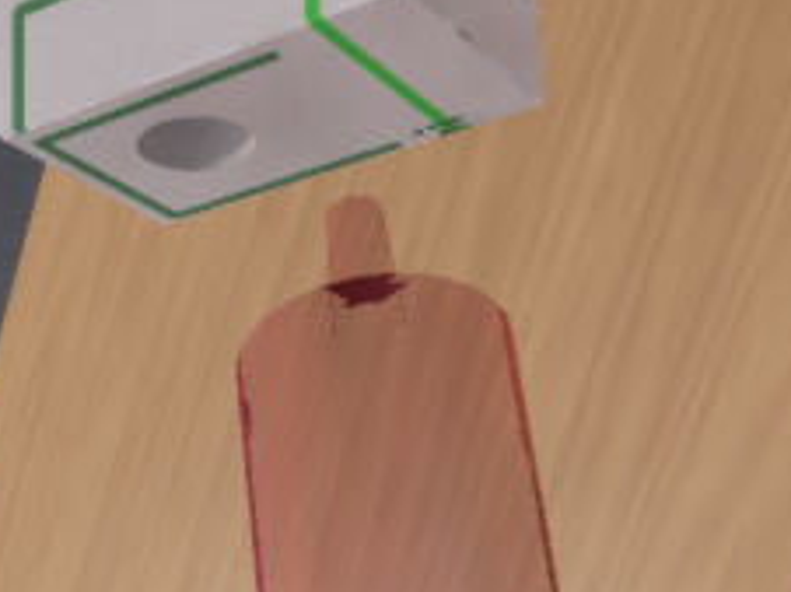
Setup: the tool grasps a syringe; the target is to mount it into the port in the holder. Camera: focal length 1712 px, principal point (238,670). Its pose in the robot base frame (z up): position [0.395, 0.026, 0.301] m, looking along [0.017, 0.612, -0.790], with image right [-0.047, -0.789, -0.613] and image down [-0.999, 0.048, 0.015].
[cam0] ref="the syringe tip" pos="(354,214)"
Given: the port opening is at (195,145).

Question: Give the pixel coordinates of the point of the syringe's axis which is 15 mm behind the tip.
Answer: (377,387)
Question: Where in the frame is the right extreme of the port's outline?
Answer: (255,142)
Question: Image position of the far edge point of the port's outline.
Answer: (199,171)
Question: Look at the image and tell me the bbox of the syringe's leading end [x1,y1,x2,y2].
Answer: [326, 195, 382, 232]
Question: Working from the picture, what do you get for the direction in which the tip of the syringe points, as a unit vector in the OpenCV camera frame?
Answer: [-0.08, -0.91, 0.41]
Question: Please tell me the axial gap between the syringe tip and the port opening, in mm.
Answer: 7.6
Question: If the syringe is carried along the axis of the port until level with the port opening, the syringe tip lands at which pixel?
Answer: (350,116)
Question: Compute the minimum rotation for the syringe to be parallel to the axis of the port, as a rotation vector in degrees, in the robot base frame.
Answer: [-1, -10, -12]
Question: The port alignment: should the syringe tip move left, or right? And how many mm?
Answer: 11.5 mm left
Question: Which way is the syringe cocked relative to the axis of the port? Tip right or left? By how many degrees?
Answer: 4° left
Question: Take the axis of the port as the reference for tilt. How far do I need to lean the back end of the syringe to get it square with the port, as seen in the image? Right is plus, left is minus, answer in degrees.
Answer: -4°
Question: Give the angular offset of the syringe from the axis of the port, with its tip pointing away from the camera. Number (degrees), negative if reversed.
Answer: 15
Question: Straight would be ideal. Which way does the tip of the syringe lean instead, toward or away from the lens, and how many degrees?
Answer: Away from the lens, 15°
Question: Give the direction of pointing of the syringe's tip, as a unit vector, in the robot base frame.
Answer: [0.92, 0.27, -0.29]
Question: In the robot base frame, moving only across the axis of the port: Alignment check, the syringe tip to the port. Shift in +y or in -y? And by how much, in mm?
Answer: 11.4 mm +y
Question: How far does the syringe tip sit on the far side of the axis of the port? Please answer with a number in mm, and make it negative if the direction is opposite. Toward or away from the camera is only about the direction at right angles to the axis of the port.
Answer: -3.5
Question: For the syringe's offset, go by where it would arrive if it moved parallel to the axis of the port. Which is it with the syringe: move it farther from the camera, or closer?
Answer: Move it farther from the camera, 3.5 mm.
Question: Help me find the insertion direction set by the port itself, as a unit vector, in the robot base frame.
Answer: [0.99, 0.07, -0.12]
